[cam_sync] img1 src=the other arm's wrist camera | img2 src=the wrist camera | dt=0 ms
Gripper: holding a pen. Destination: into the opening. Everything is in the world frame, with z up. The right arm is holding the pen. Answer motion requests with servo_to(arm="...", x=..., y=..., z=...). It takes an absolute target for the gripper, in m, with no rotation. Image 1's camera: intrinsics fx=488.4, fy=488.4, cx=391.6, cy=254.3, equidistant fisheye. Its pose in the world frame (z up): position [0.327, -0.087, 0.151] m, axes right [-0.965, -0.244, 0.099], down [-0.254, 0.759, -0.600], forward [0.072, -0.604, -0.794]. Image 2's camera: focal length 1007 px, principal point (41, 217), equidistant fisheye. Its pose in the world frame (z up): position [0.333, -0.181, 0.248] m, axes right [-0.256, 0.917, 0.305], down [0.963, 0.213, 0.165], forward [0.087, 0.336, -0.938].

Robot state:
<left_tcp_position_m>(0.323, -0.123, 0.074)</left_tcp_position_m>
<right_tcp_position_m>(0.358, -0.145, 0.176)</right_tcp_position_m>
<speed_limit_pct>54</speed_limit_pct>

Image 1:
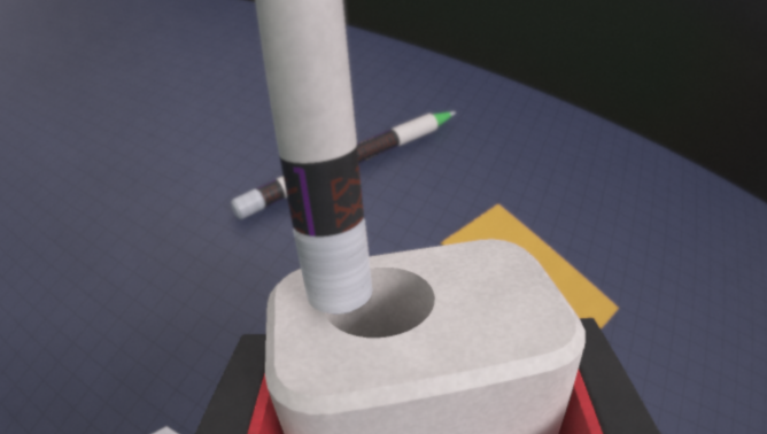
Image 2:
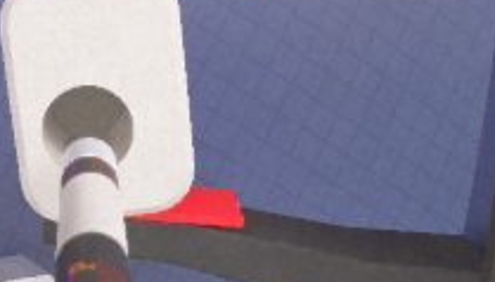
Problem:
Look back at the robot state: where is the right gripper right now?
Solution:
(0.358, -0.145, 0.176)
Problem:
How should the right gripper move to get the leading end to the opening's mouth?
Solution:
servo_to(arm="right", x=0.353, y=-0.146, z=0.176)
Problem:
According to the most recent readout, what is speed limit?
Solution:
54%
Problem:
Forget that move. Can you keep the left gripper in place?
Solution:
servo_to(arm="left", x=0.323, y=-0.123, z=0.074)
